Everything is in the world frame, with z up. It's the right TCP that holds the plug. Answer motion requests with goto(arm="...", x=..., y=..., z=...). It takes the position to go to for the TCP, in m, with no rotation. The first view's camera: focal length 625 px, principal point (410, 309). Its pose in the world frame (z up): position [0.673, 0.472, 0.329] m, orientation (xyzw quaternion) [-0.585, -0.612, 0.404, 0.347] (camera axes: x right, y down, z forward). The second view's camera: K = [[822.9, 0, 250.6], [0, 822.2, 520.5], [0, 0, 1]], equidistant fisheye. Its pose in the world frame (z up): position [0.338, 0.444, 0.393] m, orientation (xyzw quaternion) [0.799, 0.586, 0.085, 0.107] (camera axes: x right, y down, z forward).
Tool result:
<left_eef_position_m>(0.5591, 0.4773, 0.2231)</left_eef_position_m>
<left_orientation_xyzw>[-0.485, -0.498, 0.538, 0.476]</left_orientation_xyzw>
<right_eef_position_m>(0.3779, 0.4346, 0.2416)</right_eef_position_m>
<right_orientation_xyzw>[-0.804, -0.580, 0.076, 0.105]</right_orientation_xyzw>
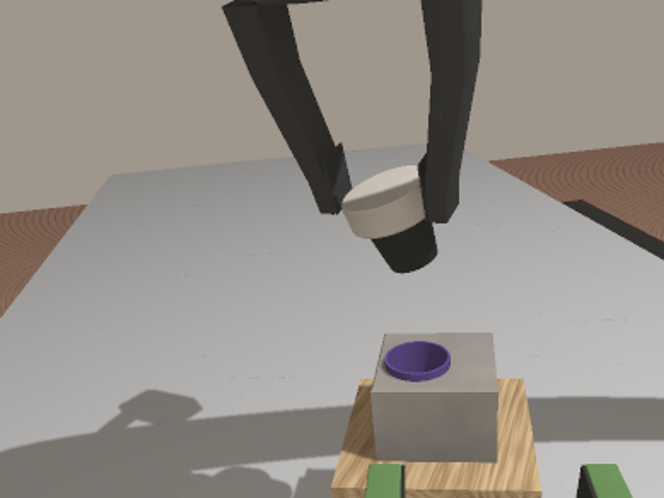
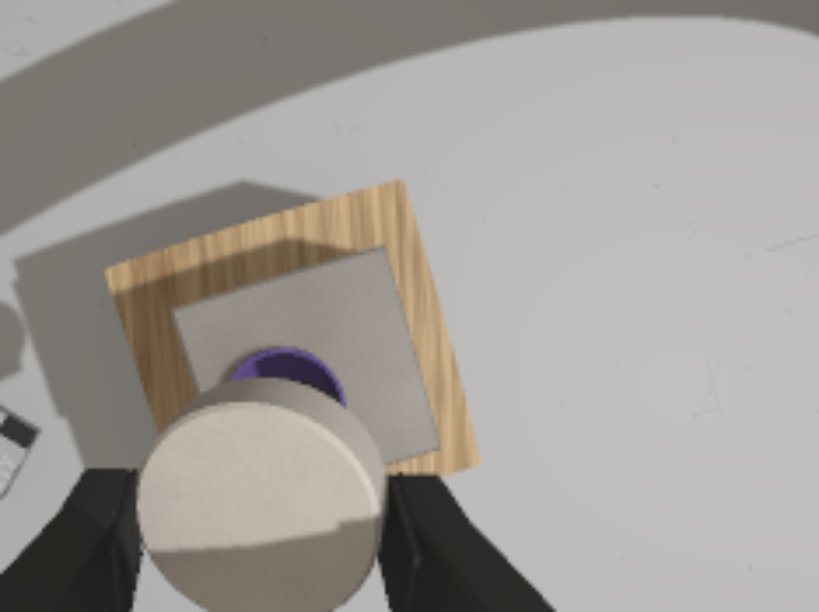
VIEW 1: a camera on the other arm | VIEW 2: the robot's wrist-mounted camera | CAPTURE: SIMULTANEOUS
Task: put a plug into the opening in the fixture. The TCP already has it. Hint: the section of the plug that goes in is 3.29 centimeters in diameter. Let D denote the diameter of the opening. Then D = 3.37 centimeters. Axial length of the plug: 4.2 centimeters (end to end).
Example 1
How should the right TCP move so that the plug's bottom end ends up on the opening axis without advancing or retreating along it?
goto(arm="right", x=0.3802, y=0.4341, z=0.2416)

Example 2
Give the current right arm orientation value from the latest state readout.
[-0.804, -0.580, 0.076, 0.105]

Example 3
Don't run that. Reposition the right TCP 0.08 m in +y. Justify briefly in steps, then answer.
Now at (0.3779, 0.4346, 0.2416)
Move by (0.0000, 0.0800, 0.0000)
x: 0.3779 + 0.0000 = 0.3779
y: 0.4346 + 0.0800 = 0.5146
z: 0.2416 + 0.0000 = 0.2416
=> goto(arm="right", x=0.3779, y=0.5146, z=0.2416)
